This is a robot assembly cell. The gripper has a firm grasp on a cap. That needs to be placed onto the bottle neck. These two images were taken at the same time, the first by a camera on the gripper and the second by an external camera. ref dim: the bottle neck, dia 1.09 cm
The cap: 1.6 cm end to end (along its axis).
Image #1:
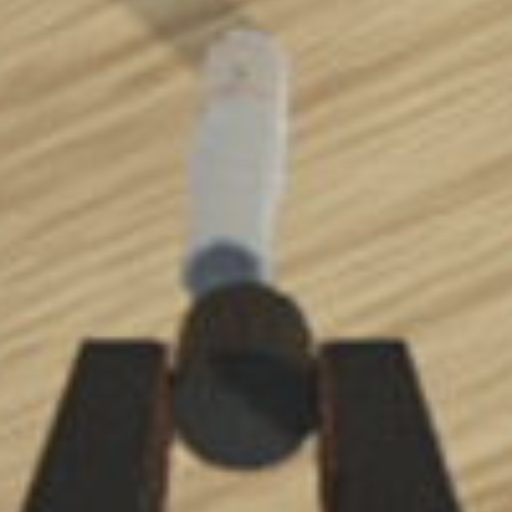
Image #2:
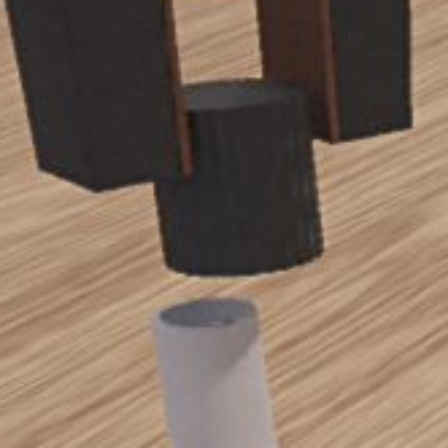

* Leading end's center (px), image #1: [244, 340]
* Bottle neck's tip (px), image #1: [222, 277]
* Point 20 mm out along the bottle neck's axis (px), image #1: [214, 360]
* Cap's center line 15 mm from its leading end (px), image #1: [243, 406]
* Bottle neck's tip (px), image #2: [203, 311]
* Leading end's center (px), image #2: [244, 256]
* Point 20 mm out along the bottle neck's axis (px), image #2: [174, 117]
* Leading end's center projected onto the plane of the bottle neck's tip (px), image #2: [253, 315]
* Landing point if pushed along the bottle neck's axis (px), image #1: [246, 315]
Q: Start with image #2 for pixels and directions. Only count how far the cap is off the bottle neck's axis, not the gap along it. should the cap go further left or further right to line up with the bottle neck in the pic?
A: further left
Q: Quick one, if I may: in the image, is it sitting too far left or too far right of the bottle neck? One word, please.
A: right
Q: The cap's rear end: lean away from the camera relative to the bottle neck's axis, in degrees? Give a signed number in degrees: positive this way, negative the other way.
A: 1.4
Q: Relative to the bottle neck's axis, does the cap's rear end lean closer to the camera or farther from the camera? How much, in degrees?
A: Farther, 1.4°
